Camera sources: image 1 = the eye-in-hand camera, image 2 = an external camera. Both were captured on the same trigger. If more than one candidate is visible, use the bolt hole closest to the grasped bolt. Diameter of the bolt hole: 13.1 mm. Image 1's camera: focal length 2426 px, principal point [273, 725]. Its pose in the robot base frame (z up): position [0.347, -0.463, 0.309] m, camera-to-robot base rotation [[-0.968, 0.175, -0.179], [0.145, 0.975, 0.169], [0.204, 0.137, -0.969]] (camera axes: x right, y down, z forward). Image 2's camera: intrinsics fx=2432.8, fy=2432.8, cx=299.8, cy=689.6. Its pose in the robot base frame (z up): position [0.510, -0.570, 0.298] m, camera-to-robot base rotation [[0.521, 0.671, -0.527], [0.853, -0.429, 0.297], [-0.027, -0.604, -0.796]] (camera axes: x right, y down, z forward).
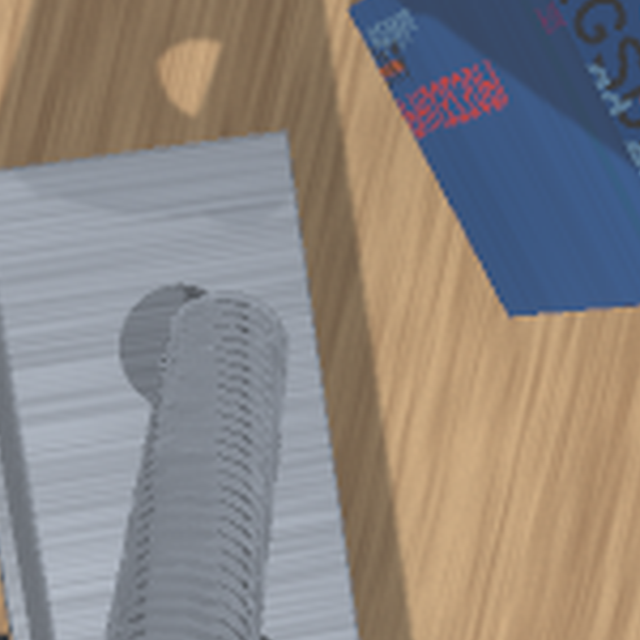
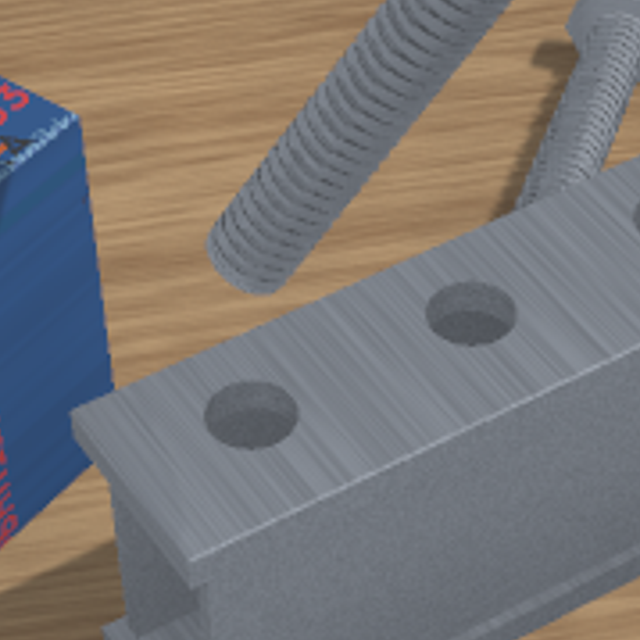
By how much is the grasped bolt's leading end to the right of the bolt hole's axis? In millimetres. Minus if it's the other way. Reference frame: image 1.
-0.4
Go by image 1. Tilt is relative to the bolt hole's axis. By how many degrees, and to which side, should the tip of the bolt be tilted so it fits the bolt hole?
14° to the left
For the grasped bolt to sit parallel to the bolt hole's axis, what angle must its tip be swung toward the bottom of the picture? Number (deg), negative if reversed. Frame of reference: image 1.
+28
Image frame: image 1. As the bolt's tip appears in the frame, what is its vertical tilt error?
Tip tilted up
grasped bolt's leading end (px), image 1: [227, 345]
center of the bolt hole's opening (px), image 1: [181, 347]
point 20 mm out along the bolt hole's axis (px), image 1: [215, 345]
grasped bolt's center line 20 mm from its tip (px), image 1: [211, 451]
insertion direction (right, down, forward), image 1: [-0.20, -0.14, 0.97]
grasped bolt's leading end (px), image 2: [243, 261]
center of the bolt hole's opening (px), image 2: [251, 414]
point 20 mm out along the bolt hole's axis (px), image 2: [244, 308]
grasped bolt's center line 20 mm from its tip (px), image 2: [323, 159]
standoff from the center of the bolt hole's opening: 28.7 mm
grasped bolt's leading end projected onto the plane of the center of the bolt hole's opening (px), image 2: [253, 416]
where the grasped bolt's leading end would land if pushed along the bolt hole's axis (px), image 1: [177, 349]
